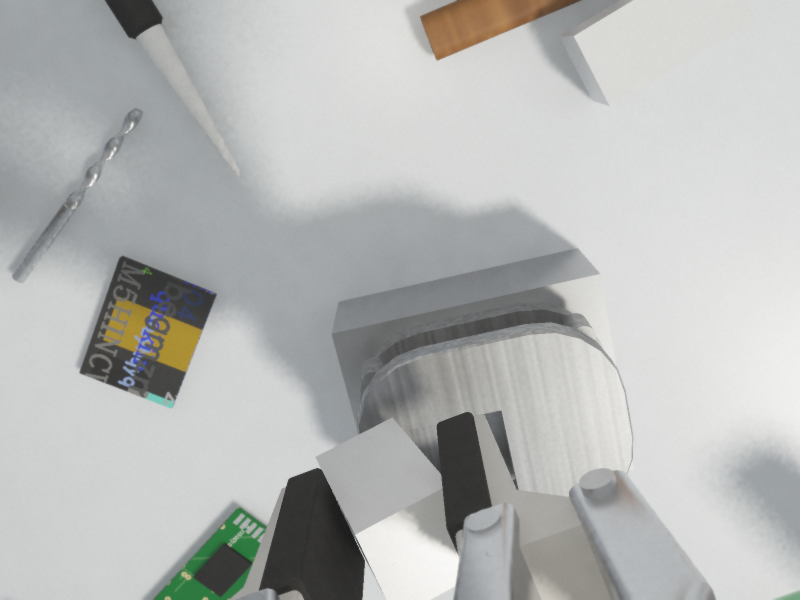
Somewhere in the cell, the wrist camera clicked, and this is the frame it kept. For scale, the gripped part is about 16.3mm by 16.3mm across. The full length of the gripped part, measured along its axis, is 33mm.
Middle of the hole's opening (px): (465, 461)
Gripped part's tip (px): (370, 472)
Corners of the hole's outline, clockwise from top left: (409, 429), (501, 410), (519, 491), (430, 510)
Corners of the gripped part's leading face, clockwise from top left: (315, 457), (392, 417), (423, 487), (349, 527)
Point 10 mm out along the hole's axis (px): (469, 485)
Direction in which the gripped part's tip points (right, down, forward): [-0.27, -0.18, 0.94]
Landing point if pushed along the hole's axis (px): (371, 453)
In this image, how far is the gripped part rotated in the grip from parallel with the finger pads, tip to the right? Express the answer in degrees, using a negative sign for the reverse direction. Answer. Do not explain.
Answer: -17
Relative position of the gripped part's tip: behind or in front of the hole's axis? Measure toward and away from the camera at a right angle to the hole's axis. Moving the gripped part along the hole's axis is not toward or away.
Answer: In front
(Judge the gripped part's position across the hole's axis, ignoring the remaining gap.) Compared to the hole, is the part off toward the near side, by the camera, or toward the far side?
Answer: Toward the near side, 3 mm.
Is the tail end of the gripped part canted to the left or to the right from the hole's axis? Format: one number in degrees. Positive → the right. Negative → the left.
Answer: +16
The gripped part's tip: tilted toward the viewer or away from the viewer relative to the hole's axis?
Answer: Away
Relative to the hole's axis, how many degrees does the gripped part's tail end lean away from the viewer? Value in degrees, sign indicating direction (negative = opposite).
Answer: -5
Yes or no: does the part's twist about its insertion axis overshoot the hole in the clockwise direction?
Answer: No
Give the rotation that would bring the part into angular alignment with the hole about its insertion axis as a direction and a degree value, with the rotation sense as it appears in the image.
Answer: clockwise 9 deg
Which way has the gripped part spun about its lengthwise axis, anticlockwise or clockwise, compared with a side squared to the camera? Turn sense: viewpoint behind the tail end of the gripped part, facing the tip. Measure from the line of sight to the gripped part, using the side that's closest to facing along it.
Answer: Clockwise
